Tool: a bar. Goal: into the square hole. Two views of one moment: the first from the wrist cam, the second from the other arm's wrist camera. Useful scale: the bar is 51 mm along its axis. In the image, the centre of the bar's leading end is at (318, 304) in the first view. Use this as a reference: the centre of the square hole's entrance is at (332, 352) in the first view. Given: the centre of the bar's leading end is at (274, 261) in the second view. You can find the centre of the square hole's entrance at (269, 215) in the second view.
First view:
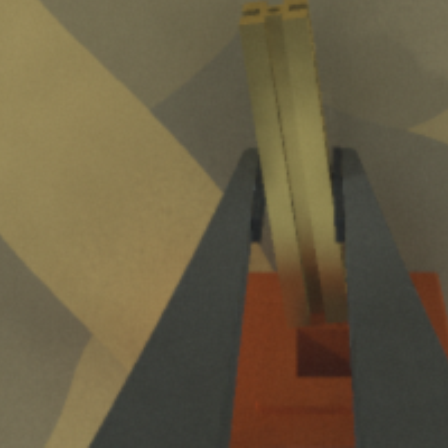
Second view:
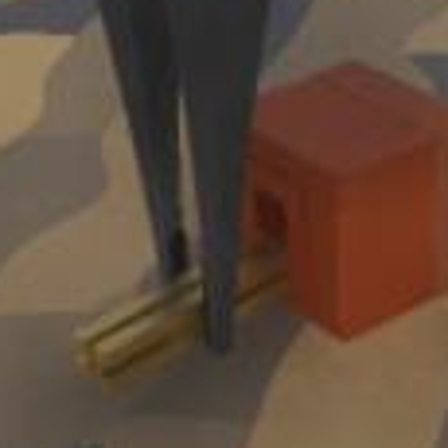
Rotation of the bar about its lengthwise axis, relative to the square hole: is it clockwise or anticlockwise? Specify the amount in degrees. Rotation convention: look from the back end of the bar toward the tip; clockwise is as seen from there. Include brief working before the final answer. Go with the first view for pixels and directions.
Across its tip, its midline runs from (287, 308) to (348, 301)
Matched to the square hole, that would run from (287, 308) to (348, 301)
So it's rolled about 0°
=> 0°

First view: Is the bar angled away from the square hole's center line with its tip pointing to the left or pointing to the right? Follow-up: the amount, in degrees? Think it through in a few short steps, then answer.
Tip at (318, 304)
50 mm back along its center line: (275, 17)
If it were straight, that would be at (318, 14)
The difference has a component of 43.0 px to the left
At about 6.63 px/mm, that's 43.0 / 6.63 = 6.5 mm
Its back end leans asin(6.5 / 50) = 7° that way, so its tip points to the right
=> Right, 7°

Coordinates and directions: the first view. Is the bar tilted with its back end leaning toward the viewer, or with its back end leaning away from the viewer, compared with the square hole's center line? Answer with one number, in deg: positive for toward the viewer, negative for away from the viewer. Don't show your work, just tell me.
0

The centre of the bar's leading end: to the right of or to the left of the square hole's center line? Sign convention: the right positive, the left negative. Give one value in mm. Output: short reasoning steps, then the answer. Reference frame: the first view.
Tip at (318, 304), square hole at (332, 352)
Gap along the axis ≈ 0.8 mm
Pushed straight in, it lands at (318, 309)
Its miss has a component of 14.1 px to the left
Scale that way ≈ 6.32 px/mm
Offset = 14.1 / 6.32 = 2.2 mm
=> -2.2

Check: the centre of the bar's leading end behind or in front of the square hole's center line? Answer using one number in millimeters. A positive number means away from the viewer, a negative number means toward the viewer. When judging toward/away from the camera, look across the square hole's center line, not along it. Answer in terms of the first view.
10.3
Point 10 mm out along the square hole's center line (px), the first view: (332, 294)
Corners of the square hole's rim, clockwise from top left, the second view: (253, 183), (284, 202), (286, 246), (255, 227)
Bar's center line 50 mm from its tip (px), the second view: (95, 361)
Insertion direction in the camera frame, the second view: [0.76, -0.30, 0.58]
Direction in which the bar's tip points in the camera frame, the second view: [0.66, -0.33, 0.67]
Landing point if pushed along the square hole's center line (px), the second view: (277, 259)
